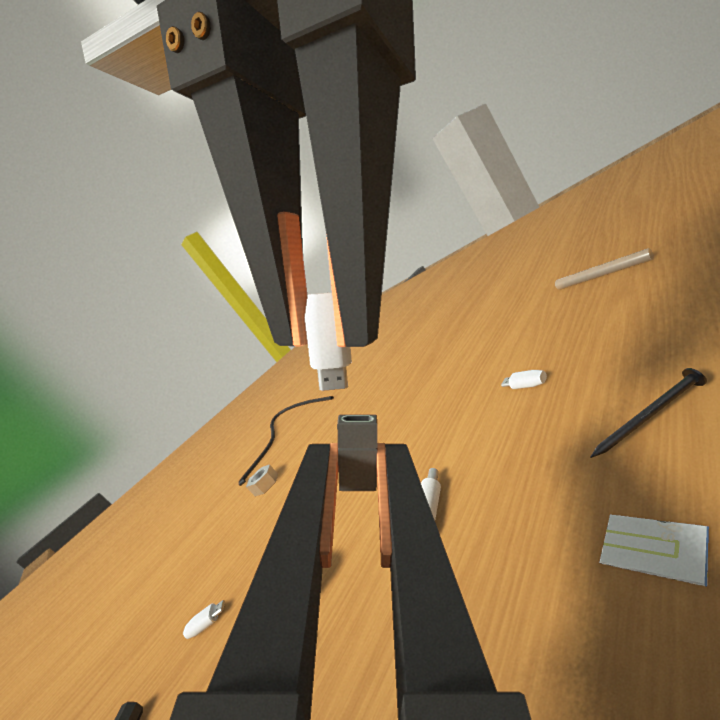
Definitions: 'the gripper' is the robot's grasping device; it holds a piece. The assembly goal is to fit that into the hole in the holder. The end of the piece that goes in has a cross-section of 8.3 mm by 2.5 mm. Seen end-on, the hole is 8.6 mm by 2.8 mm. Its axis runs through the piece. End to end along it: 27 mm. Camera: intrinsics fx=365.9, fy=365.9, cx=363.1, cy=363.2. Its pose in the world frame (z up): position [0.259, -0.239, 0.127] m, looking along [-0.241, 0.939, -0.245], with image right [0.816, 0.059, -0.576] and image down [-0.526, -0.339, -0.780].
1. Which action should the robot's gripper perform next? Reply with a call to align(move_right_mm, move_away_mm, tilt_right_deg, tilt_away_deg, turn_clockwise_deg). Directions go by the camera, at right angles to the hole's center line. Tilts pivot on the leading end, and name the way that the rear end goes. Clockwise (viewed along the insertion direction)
align(6.6, -2.9, 4, -7, 4)

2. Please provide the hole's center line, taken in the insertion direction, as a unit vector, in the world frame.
[-0.58, 0.00, -0.82]

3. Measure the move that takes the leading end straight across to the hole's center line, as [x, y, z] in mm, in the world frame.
[5.6, -2.1, -4.0]

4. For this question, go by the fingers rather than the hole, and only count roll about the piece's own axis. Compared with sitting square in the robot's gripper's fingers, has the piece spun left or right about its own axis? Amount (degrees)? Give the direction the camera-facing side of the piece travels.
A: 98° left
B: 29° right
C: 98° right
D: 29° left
B

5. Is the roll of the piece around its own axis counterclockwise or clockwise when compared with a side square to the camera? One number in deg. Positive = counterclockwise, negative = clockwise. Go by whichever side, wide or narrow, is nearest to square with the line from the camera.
-3
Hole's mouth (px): [357, 418]
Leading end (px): [334, 388]
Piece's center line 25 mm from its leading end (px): [325, 301]
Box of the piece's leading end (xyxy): [319, 386, 348, 391]
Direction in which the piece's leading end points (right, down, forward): [0.08, 0.97, 0.23]
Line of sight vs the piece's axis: 73°
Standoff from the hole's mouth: 8.3 mm
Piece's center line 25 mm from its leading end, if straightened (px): [331, 302]
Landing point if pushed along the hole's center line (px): [334, 414]
